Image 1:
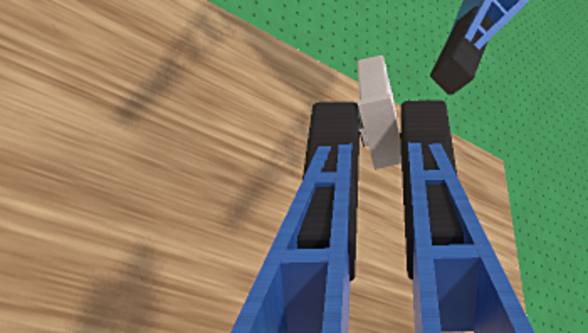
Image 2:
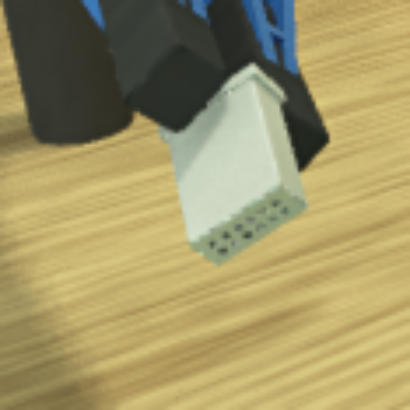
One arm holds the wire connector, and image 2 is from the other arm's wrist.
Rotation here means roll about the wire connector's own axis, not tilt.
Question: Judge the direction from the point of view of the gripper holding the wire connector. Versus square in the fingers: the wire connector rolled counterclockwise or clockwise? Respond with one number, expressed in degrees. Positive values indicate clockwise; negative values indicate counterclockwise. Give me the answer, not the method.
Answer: -11
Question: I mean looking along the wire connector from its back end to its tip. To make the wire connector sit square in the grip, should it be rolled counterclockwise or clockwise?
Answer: Clockwise
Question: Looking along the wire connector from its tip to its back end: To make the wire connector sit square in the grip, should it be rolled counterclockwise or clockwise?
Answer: Counterclockwise
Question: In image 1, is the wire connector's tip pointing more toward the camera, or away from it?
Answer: Away
